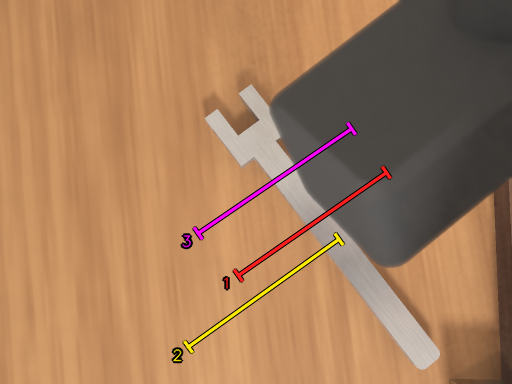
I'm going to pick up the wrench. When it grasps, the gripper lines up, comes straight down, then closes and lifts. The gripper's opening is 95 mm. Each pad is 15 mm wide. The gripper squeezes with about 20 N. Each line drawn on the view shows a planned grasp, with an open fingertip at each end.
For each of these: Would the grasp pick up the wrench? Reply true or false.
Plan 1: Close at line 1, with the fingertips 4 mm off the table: true
